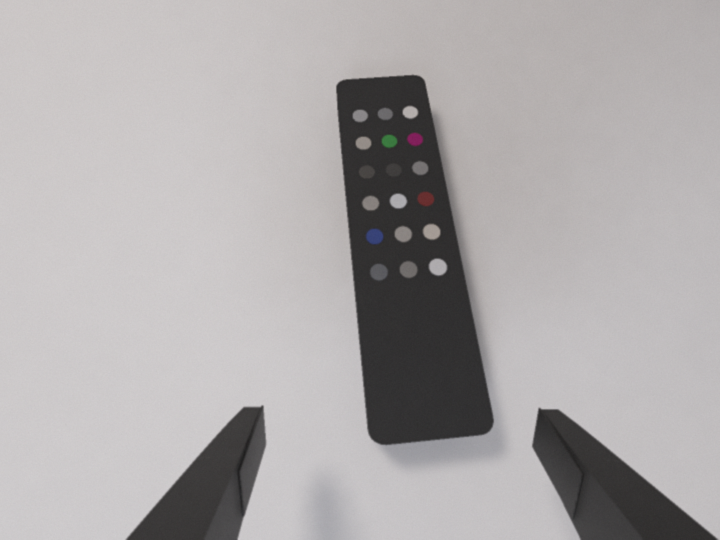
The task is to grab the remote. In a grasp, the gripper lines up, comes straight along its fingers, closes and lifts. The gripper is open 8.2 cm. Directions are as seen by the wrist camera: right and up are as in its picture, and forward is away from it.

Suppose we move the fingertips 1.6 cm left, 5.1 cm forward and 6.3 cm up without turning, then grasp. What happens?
A finger hits the remote on the way in.

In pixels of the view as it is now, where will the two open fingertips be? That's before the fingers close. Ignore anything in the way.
[256, 233] and [447, 235]
